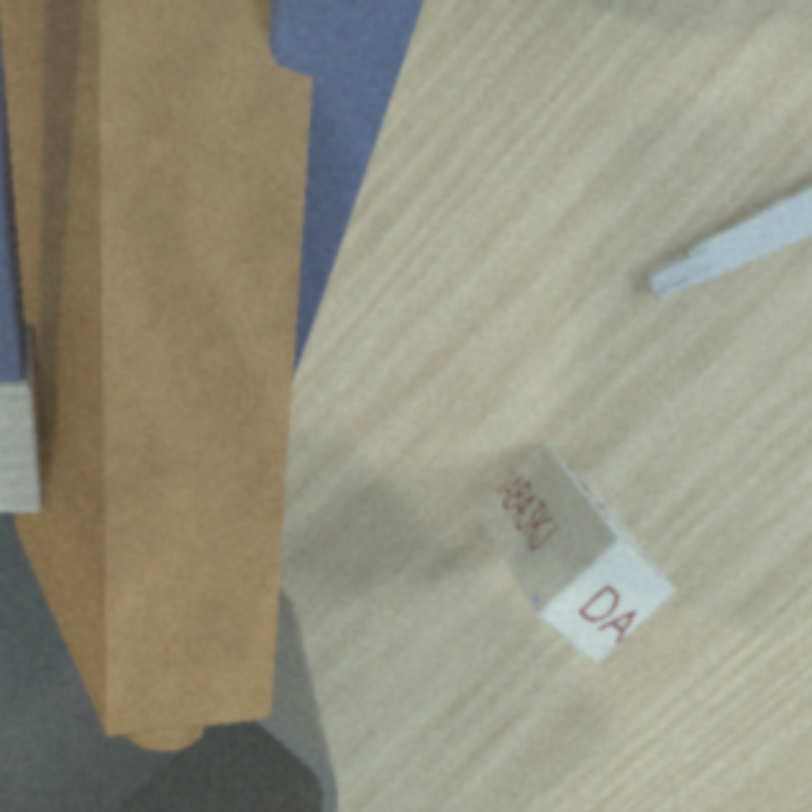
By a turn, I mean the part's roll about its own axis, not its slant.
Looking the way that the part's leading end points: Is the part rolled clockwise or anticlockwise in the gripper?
anticlockwise
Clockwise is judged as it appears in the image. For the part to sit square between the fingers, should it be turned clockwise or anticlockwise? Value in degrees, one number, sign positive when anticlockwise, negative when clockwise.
-12
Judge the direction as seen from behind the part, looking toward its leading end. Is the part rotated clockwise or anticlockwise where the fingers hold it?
anticlockwise
